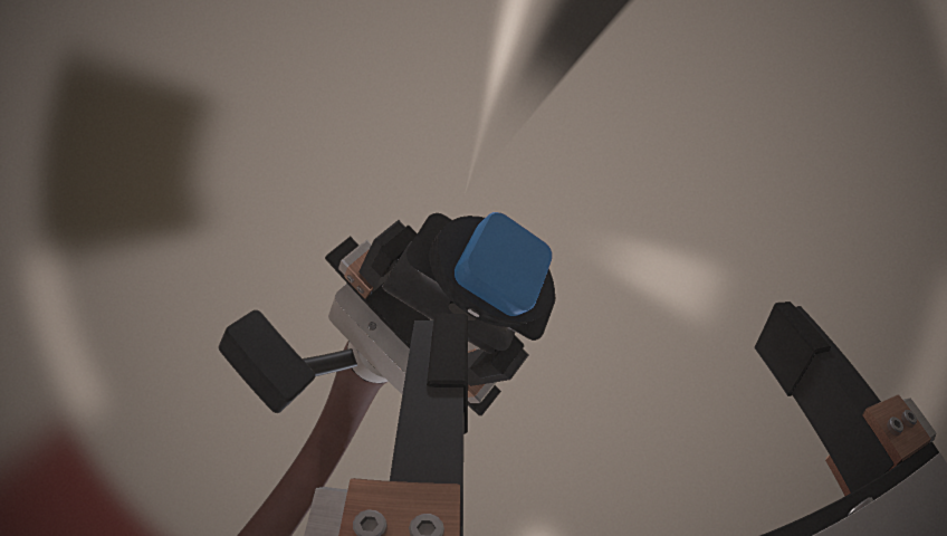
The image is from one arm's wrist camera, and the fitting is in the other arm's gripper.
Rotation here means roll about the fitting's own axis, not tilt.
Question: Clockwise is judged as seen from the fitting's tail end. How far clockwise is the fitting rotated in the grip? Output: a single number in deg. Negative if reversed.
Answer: 15
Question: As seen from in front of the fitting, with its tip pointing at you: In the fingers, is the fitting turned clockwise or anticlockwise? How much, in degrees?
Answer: 15° anticlockwise
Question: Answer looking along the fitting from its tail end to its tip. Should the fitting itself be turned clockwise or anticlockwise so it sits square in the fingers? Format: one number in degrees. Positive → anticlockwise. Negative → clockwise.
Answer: 15
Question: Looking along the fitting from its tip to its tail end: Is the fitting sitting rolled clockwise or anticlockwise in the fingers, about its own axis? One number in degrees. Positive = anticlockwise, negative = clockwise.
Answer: 15
